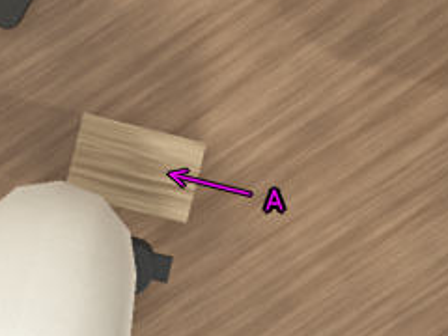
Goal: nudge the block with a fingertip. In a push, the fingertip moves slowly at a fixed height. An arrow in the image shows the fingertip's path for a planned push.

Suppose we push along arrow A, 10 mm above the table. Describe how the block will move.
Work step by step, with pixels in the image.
The push goes from (250, 194) to (170, 174).
In the image, it goes mostly left.
The center of mass is at (135, 167).
The push's line passes through the center of mass.
Pushing left, through the center of mass, slides it with almost no turn.
Answer: It slides along with almost no turn.
